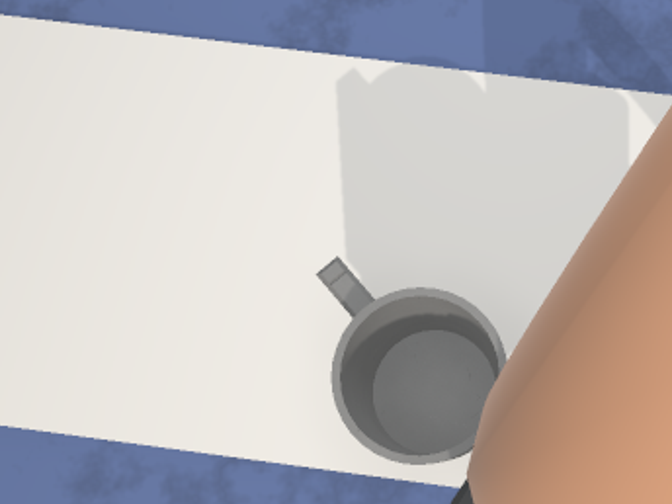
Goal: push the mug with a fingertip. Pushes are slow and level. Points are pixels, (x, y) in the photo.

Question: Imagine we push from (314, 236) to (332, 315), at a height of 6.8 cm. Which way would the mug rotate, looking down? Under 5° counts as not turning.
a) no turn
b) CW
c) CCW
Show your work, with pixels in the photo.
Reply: In the photo, it goes mostly down.
The center of mass is at (420, 374). Projected to the push's height, it's at (415, 369).
The push's line passes left of the center of mass.
Pushing down, left of the center of mass, turns it counterclockwise.
Answer: c
